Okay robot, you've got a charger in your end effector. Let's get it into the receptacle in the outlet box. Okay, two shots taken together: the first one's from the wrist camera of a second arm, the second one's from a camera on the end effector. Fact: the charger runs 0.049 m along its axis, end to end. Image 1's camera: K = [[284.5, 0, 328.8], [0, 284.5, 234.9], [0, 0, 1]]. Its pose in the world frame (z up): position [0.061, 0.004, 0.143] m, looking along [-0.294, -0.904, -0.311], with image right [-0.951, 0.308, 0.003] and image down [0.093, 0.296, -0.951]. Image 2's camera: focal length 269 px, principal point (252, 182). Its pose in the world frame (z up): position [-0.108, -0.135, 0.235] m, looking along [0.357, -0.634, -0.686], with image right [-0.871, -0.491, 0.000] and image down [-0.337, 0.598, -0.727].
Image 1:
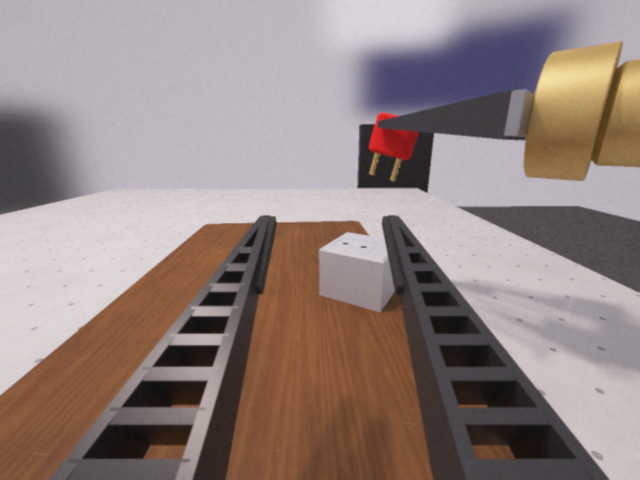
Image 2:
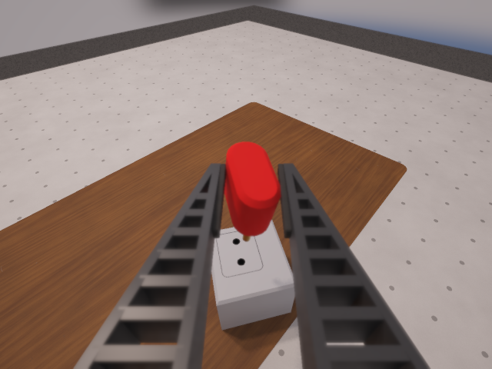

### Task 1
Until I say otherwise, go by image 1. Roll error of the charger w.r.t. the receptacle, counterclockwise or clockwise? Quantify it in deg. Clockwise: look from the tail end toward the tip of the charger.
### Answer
Counterclockwise, 2.9 degrees
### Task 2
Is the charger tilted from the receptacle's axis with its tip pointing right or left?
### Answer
Left
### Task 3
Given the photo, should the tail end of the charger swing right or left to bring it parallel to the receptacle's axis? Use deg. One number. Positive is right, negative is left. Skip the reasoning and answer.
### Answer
-13.3
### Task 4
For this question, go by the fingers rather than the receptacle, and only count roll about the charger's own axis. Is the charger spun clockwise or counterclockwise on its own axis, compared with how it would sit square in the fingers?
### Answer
Counterclockwise
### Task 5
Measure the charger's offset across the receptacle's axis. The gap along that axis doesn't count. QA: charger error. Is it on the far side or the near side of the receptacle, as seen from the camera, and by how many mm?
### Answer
Near side, 9.1 mm
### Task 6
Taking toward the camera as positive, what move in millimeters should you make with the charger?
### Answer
-9.1 mm
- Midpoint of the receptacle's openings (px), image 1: (354, 245)
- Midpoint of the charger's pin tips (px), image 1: (381, 177)
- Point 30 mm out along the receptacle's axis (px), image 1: (355, 214)
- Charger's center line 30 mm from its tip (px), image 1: (392, 141)
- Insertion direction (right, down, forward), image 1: [0.00, 0.95, 0.31]
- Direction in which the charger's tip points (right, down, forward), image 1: [-0.23, 0.92, 0.33]
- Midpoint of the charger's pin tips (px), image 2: (241, 222)
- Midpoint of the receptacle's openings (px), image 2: (238, 251)
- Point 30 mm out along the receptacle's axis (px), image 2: (237, 228)
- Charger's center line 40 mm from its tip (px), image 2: (251, 181)
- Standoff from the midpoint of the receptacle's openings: 65.4 mm
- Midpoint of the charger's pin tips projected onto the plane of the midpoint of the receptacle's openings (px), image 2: (244, 278)
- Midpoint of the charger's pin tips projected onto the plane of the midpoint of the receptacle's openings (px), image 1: (377, 249)
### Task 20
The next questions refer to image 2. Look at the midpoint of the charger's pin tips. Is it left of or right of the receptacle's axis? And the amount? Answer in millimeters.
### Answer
Right, 3.1 mm
